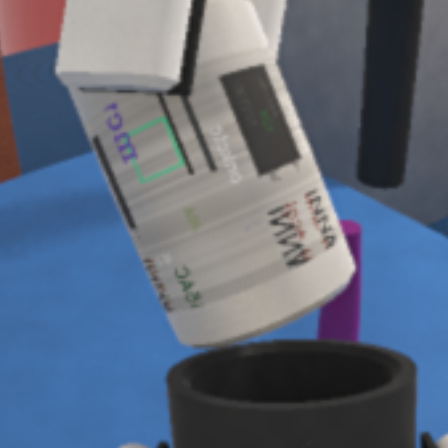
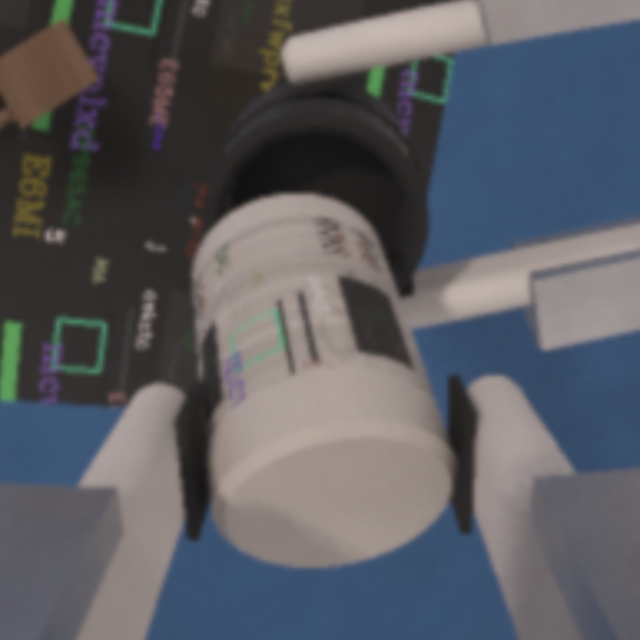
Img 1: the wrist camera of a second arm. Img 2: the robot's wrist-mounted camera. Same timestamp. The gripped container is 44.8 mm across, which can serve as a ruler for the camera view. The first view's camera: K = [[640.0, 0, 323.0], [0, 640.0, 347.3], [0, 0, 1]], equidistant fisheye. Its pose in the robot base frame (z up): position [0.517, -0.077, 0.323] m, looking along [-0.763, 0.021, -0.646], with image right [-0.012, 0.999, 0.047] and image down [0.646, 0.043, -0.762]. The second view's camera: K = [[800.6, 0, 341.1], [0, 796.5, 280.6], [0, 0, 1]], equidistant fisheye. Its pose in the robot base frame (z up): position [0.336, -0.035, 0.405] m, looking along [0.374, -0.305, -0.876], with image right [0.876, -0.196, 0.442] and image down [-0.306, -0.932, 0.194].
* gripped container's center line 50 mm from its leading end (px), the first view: (185, 108)
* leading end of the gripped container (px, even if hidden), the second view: (287, 268)
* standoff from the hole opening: 12.6 mm
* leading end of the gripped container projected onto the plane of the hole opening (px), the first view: (270, 359)
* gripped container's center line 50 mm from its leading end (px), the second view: (322, 430)
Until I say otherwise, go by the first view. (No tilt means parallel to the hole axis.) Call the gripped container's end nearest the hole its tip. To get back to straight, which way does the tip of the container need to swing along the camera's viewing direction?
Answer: Toward the camera
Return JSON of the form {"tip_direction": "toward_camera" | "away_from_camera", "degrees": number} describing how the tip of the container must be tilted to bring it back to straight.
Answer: {"tip_direction": "toward_camera", "degrees": 4.7}
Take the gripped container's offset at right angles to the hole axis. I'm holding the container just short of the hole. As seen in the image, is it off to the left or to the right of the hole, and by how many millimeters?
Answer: To the left, 4.8 mm
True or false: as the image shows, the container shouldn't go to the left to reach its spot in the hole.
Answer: True
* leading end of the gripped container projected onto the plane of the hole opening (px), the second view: (289, 250)
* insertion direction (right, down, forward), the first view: [0.02, 0.97, 0.24]
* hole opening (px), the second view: (315, 224)
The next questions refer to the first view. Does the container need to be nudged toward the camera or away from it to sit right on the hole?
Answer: Toward it
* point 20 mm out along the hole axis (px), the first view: (288, 280)
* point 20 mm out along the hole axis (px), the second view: (314, 251)
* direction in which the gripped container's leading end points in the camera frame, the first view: [0.36, 0.88, 0.32]
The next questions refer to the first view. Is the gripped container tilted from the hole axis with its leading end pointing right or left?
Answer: right
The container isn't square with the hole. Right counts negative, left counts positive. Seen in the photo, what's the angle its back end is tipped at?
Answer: 20.0°
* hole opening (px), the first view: (291, 367)
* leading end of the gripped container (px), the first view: (268, 307)
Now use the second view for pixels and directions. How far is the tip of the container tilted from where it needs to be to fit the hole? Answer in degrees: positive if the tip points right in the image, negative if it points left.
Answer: -10.9°
